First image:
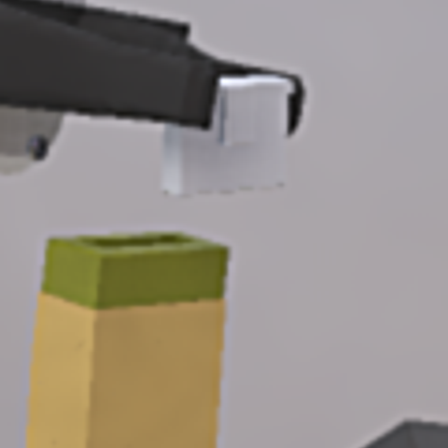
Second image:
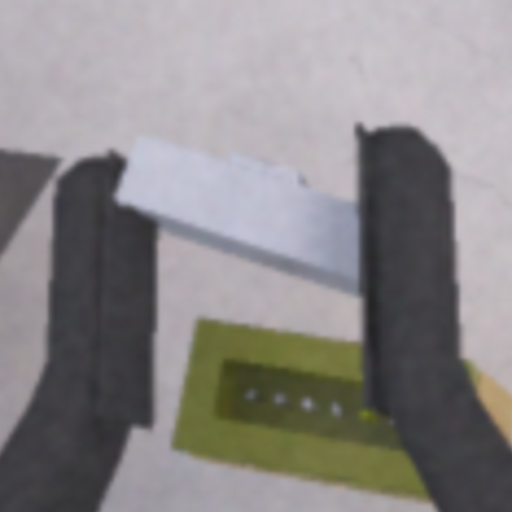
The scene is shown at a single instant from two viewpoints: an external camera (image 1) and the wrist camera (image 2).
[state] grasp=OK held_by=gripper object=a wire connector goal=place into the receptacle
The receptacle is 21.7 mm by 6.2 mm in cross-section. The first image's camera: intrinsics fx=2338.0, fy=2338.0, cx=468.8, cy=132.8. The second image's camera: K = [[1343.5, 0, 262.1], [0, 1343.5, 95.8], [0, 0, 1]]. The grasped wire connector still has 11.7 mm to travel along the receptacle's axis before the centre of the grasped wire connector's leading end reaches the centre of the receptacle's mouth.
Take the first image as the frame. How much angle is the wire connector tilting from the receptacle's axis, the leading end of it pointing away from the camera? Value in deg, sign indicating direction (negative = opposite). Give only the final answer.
1
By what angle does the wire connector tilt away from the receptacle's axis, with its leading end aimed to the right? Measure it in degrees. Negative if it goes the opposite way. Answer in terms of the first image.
5
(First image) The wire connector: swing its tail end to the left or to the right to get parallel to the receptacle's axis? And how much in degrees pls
5 degrees right
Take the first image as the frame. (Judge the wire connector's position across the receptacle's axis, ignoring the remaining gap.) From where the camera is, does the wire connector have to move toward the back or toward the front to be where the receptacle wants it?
back
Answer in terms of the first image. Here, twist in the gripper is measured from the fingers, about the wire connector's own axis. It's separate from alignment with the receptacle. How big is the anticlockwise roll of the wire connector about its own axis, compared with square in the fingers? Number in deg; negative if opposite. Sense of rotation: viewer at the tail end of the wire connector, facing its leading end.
-21
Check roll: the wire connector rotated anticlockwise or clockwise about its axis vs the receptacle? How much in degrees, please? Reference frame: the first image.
9 degrees clockwise
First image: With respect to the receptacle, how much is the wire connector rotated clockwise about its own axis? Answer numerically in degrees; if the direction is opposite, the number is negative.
9
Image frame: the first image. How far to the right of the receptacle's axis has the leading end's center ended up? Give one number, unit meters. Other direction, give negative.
0.013
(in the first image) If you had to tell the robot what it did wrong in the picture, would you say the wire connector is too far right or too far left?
I'd say it's too far right.
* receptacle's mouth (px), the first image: (140, 241)
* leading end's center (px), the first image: (223, 189)
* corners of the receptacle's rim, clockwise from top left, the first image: (79, 240), (175, 235), (199, 242), (103, 248)
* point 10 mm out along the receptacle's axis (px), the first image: (146, 183)
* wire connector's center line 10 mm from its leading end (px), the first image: (225, 129)
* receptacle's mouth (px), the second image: (319, 405)
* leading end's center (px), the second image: (277, 240)
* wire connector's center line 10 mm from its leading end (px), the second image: (262, 222)
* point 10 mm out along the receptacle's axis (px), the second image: (301, 394)
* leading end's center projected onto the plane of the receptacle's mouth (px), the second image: (299, 265)
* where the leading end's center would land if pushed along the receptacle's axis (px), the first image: (215, 257)
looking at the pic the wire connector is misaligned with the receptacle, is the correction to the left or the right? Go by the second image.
to the right
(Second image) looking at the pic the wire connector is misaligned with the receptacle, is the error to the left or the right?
to the left
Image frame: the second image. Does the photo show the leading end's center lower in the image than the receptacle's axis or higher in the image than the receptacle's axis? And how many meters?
0.014 m higher
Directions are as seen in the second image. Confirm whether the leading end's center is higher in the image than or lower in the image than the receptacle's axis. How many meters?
0.014 m higher
